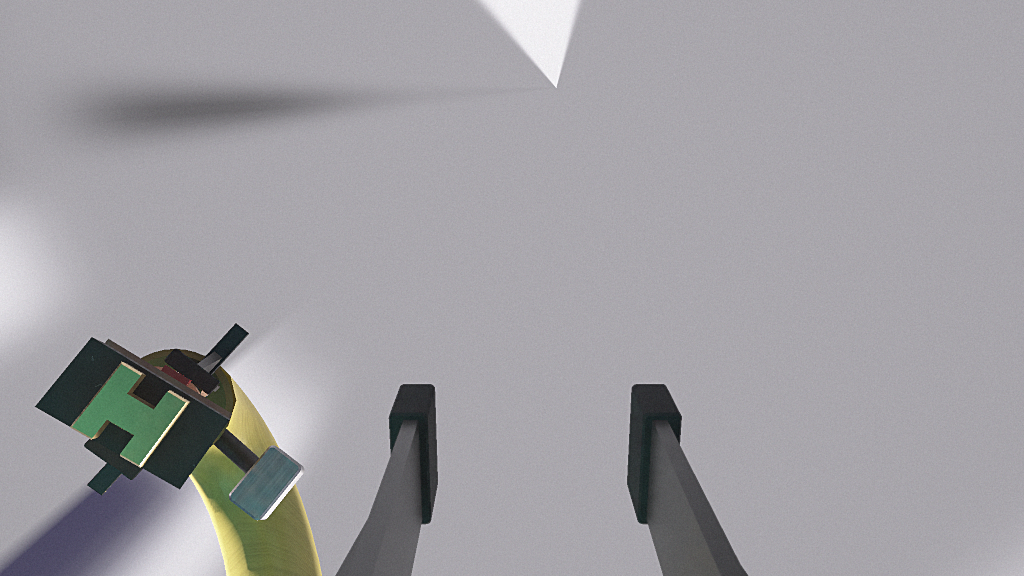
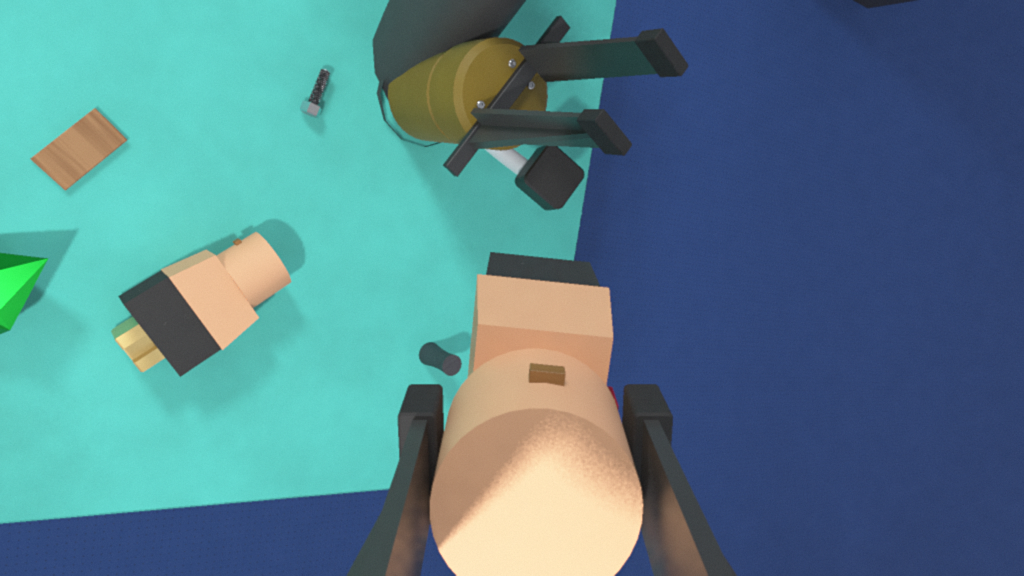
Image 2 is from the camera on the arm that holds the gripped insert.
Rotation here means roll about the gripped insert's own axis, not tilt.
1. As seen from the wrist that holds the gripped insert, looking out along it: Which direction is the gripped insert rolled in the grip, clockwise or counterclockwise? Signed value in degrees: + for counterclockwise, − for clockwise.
-6
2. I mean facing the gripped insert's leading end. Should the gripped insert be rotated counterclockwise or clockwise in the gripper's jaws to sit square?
clockwise
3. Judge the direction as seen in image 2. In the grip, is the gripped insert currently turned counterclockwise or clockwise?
clockwise
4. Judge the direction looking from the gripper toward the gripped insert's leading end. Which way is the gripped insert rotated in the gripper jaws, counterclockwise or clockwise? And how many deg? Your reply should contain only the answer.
6° clockwise
